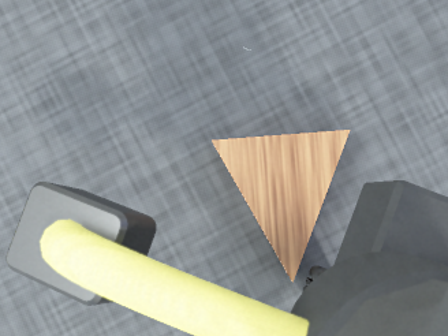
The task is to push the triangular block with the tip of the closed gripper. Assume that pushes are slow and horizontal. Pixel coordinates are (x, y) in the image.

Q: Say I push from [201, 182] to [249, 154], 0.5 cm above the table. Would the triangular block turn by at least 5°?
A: Yes

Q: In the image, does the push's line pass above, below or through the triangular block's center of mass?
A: Above it

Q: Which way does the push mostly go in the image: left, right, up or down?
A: right
